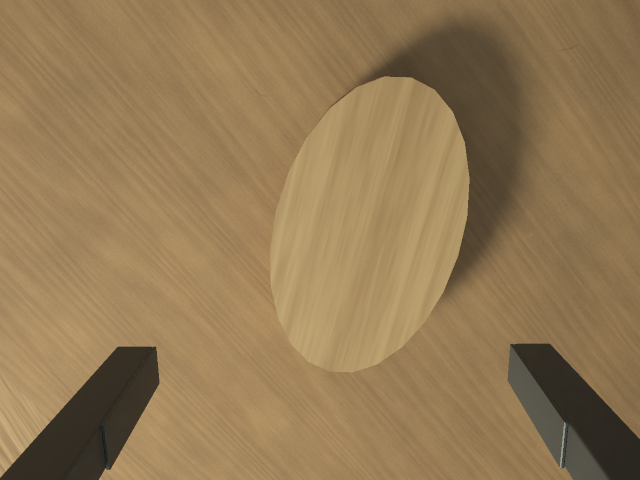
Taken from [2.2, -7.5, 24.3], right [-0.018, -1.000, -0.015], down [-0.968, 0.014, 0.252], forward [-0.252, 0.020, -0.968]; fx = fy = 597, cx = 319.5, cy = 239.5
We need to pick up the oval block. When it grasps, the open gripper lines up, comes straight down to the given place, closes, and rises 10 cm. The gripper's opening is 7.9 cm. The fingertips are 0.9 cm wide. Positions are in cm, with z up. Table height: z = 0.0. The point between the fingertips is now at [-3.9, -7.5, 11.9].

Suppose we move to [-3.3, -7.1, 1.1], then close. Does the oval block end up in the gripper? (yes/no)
no

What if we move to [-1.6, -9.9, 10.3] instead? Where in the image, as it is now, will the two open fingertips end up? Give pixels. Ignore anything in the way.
[267, 250] and [595, 246]

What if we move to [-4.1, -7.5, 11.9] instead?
[159, 375] and [507, 372]
